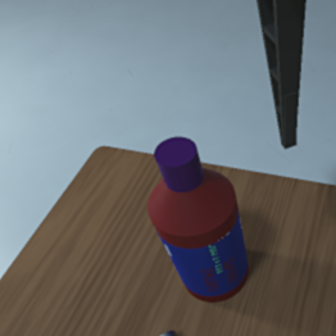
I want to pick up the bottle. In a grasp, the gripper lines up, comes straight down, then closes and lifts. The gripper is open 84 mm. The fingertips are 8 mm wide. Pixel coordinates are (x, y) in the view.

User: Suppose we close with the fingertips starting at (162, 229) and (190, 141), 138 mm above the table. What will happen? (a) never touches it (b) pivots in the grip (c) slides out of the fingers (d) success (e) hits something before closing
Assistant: d
